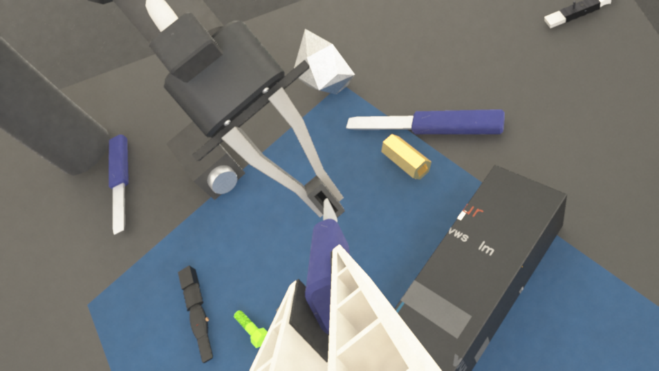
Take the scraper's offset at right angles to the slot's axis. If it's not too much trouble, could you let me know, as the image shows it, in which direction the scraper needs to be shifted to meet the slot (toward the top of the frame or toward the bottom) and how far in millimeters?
Toward the top of the frame, 1.1 mm

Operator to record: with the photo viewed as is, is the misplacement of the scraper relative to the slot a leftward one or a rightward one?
Rightward

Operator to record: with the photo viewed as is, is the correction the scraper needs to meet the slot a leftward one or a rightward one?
Leftward

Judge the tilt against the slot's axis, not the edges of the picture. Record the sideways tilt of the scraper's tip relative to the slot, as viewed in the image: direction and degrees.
Right, 5°

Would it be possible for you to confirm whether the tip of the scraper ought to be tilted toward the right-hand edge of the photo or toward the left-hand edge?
It ought to be tilted toward the left-hand edge.

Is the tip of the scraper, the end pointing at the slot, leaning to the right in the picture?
Yes

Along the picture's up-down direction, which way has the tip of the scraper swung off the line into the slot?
Upward

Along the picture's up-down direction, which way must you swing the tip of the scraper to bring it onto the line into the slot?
Downward

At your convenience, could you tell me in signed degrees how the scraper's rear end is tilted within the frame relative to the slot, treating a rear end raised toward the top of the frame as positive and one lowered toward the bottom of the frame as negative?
-4°

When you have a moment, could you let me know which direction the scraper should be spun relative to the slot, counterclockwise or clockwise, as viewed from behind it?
Counterclockwise

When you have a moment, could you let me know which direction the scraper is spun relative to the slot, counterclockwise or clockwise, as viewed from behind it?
Clockwise

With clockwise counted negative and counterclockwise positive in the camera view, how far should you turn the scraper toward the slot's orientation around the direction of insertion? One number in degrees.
+14°

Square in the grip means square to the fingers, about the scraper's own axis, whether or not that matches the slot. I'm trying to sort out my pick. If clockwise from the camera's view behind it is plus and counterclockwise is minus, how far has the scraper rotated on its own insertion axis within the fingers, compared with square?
15°

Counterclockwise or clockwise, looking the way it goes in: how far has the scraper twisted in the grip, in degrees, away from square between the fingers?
clockwise, 15 degrees

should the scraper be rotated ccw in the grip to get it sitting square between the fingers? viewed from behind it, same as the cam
yes
